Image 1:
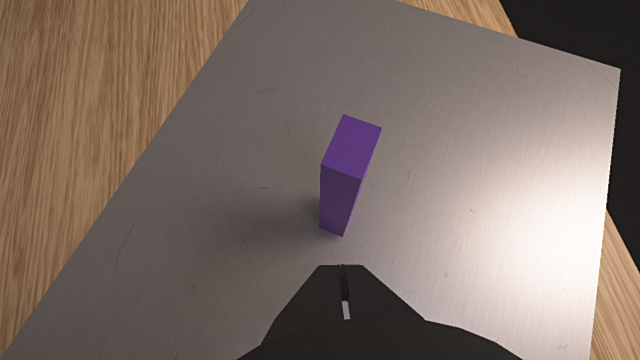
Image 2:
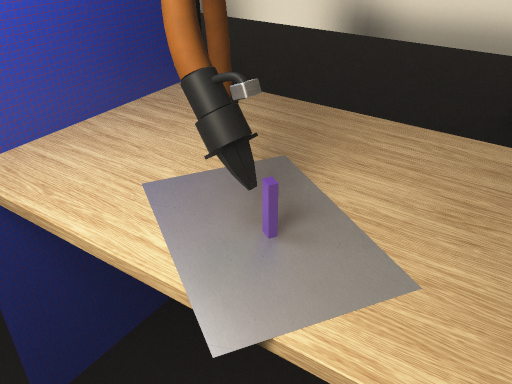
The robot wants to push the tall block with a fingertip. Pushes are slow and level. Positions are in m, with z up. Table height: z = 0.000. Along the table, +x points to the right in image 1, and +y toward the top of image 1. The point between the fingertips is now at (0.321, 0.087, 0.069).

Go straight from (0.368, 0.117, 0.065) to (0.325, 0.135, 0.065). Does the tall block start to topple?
Yes
